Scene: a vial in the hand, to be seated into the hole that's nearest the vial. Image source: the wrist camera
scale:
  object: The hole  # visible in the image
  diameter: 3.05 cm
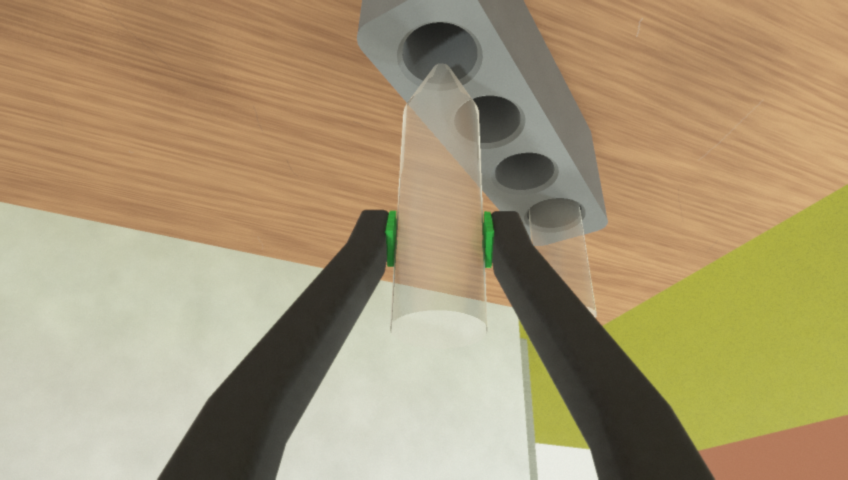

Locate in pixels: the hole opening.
(439, 58)
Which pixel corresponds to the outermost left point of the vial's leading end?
(432, 70)
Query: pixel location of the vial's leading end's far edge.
(441, 77)
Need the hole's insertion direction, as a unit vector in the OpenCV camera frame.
[0.02, -0.84, 0.54]
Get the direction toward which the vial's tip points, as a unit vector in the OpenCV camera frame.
[0.02, -0.84, 0.54]
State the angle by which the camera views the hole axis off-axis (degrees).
39.3°
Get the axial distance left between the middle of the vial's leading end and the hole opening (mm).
1.7 mm
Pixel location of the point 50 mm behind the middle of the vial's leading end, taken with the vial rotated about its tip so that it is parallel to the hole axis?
(440, 165)
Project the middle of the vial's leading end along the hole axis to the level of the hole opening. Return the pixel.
(441, 67)
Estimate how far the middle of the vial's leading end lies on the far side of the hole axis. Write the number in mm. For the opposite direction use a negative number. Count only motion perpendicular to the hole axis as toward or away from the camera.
4.8
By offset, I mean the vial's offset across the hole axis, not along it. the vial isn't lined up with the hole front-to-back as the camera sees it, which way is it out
back, away from the camera
